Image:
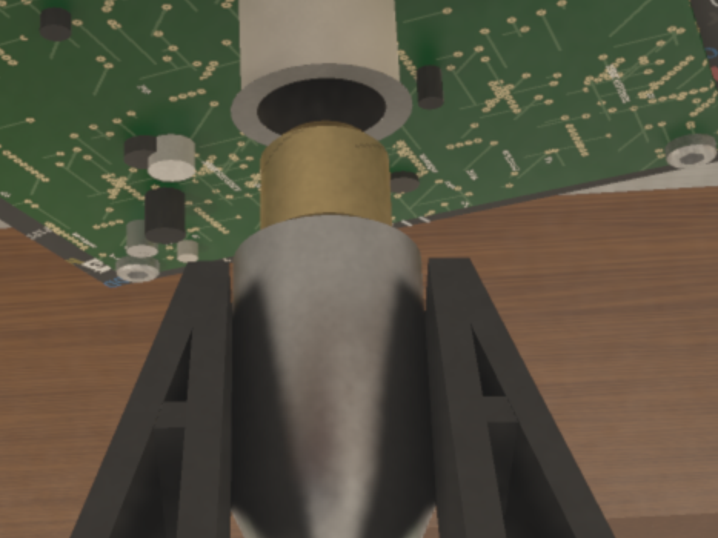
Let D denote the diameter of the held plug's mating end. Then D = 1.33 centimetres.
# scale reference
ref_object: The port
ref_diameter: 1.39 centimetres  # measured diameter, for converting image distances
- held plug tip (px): (324, 146)
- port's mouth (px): (321, 110)
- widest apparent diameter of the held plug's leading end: 89 px
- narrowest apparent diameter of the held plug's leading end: 50 px
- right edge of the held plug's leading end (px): (368, 145)
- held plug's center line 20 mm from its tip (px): (328, 317)
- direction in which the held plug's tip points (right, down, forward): [-0.02, -0.89, 0.45]
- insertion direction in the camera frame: [-0.05, -0.94, 0.34]
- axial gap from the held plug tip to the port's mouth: 5.6 mm
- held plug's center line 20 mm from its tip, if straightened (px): (333, 327)
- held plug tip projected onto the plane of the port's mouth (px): (321, 99)

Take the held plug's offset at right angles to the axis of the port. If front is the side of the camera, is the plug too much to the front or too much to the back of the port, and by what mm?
Too much to the front, 2.4 mm.

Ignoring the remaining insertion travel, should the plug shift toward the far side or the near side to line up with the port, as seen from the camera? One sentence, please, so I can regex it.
It should shift toward the far side.

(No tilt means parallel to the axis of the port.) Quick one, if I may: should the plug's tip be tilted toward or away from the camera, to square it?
Toward

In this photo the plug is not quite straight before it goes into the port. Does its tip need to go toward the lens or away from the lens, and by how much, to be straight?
Toward the lens, 6.6°

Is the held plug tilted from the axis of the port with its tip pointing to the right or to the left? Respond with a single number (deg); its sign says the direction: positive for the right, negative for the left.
1.1

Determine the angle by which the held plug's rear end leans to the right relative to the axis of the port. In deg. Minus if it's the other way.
-1.1
